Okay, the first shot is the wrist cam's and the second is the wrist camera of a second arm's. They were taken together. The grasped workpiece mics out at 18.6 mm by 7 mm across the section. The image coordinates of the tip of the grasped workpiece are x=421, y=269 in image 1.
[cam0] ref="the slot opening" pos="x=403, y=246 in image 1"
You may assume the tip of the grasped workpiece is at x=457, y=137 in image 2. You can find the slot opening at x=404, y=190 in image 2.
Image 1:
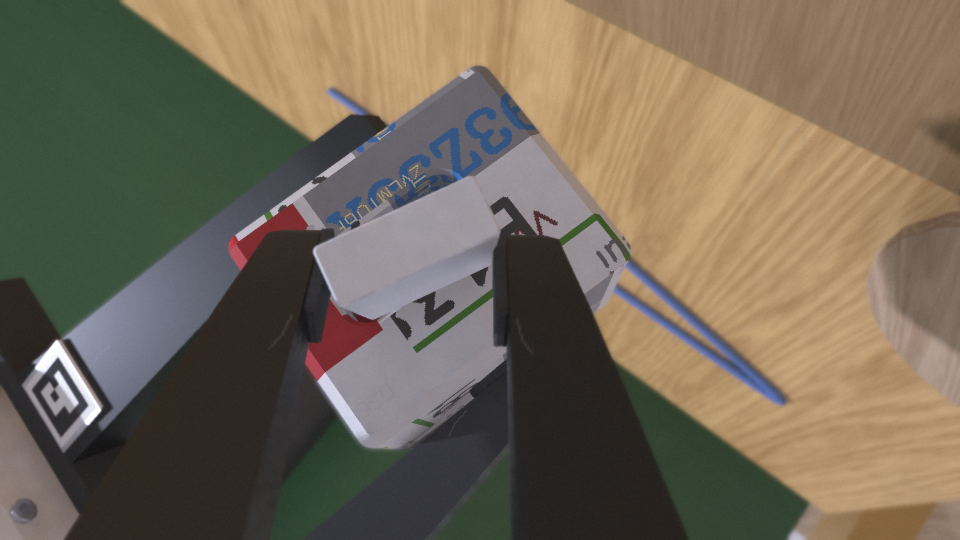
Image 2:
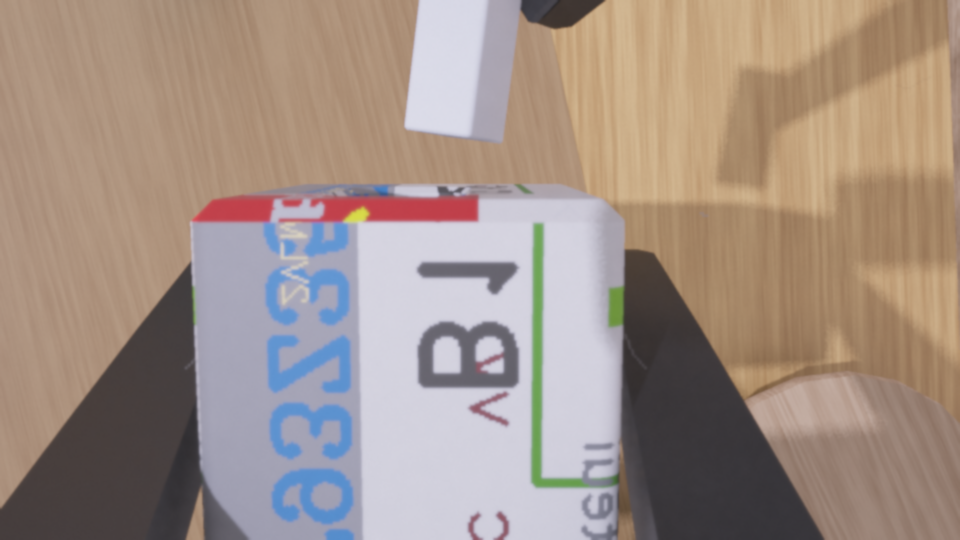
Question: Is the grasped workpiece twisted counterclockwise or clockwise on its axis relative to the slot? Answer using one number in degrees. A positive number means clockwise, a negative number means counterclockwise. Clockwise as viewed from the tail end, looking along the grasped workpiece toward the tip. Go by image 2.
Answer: 11
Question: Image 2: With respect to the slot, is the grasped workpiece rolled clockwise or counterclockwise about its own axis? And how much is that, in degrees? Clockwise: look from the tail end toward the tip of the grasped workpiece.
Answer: 11° clockwise
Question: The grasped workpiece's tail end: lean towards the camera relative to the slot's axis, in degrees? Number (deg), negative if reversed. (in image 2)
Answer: 1
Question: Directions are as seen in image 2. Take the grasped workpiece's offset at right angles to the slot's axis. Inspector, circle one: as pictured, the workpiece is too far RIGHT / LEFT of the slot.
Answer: Right
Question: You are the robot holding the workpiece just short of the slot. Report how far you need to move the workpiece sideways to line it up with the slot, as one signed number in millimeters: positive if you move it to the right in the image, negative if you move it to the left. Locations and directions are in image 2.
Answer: -5.9 mm
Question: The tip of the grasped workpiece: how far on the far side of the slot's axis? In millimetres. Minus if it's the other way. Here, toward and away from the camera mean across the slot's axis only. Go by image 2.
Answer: -0.3
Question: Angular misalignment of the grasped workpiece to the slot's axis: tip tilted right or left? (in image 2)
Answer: left
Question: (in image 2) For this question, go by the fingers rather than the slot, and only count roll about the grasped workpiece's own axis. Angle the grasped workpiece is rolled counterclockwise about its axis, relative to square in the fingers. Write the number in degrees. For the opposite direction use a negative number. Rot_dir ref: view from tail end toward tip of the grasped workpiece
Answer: 26
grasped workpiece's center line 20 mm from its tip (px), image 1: x=413, y=253
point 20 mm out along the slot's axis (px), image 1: x=380, y=209
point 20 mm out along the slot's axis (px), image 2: x=402, y=3
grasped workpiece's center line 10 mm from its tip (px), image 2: x=469, y=43
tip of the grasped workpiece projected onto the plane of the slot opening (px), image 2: x=457, y=190
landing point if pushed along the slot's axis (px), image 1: x=426, y=277
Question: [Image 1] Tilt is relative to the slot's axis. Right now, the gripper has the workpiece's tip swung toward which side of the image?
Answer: Left
